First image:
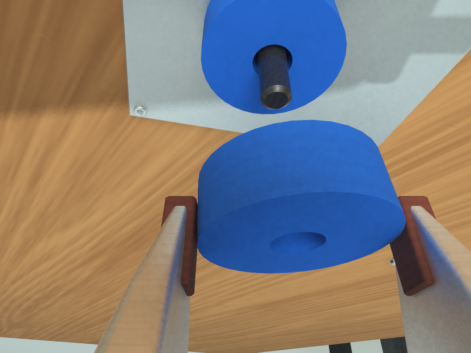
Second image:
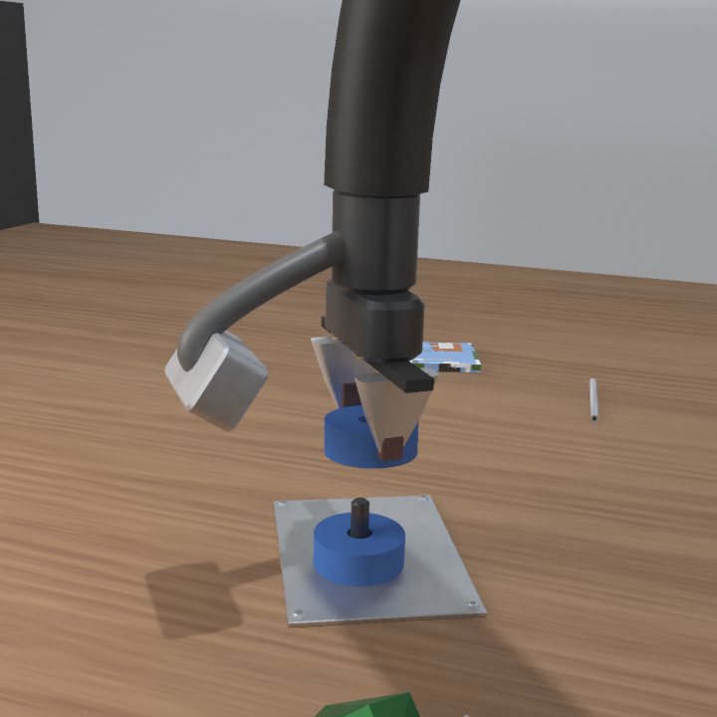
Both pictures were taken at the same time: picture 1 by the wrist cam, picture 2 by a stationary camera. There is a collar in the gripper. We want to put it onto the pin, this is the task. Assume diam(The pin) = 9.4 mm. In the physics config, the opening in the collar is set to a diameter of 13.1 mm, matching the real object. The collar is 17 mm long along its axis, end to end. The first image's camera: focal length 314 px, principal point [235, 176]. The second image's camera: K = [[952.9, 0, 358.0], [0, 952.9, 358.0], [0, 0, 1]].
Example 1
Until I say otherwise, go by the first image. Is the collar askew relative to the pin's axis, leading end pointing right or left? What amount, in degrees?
left, 3°
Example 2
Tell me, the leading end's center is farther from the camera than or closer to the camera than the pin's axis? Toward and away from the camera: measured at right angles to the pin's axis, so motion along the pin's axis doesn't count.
farther
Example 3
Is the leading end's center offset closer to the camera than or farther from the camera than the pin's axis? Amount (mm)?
farther, 5.5 mm
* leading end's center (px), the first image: [287, 181]
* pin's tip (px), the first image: [276, 100]
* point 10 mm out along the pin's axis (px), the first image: [279, 125]
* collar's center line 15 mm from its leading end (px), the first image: [296, 234]
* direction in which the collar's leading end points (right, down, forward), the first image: [-0.05, -0.83, 0.55]
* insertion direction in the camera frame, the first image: [0.00, -0.83, 0.56]
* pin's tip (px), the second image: [360, 500]
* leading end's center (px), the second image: [370, 452]
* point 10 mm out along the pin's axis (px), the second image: [361, 482]
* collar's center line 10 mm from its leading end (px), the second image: [371, 433]
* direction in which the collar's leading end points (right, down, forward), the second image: [-0.02, 0.97, 0.25]
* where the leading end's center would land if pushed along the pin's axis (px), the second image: [369, 497]
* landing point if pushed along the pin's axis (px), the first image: [279, 113]
